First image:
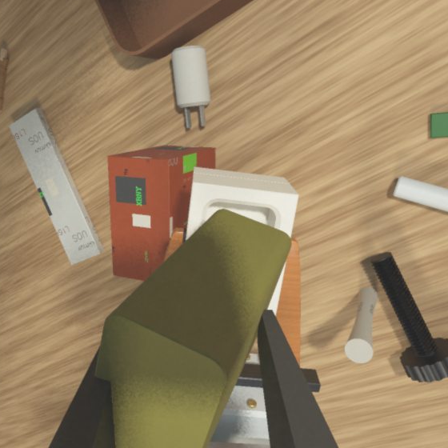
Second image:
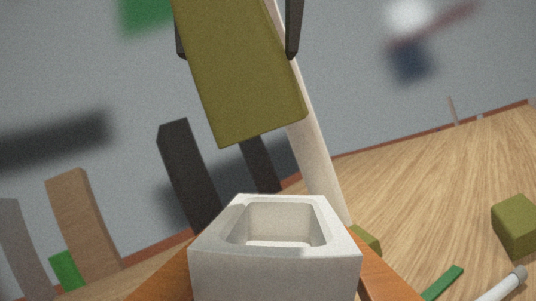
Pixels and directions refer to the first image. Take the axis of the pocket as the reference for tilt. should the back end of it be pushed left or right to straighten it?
right

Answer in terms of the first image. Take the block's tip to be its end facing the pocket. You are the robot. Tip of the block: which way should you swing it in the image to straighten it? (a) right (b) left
b

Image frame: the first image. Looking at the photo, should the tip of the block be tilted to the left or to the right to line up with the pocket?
To the left.

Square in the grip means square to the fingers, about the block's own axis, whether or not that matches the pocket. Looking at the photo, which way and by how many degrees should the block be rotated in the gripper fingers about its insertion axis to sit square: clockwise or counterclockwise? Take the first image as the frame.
counterclockwise, 14°

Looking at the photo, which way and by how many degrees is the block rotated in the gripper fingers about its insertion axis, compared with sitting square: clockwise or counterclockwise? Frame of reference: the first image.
clockwise, 14°

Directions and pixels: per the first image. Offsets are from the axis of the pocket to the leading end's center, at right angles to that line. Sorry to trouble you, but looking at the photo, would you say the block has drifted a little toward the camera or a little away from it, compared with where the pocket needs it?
toward

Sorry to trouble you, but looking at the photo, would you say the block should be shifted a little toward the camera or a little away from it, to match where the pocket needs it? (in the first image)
away

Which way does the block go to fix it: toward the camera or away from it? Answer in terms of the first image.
Away from the camera, 6.9 mm.

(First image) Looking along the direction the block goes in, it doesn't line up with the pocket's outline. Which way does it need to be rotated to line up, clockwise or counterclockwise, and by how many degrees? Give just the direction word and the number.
counterclockwise 8

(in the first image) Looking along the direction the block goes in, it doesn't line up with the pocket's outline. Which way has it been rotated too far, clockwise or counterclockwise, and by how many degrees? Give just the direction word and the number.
clockwise 8

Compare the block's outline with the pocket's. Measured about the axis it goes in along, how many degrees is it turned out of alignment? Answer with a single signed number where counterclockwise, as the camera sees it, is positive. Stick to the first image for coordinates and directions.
-8 degrees

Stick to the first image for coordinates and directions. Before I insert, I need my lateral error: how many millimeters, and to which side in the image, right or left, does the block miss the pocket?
1.0 mm, left

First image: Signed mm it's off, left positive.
1.0 mm

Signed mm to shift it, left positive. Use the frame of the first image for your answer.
-1.0 mm
